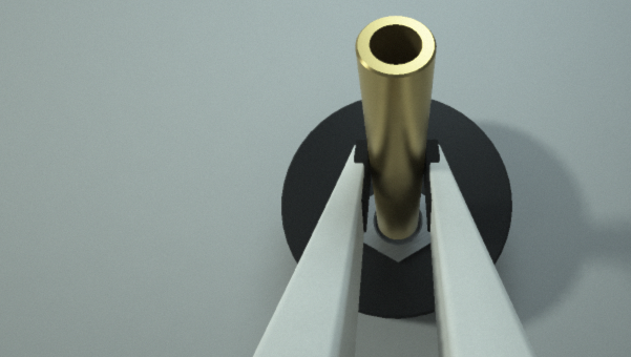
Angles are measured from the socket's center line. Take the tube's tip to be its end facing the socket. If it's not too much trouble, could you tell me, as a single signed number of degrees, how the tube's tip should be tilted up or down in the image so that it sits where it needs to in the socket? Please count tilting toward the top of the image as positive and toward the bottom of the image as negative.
+8°
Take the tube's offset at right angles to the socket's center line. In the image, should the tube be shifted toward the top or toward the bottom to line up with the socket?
Toward the top
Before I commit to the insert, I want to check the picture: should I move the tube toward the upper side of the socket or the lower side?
Move it toward the upper side in the picture.
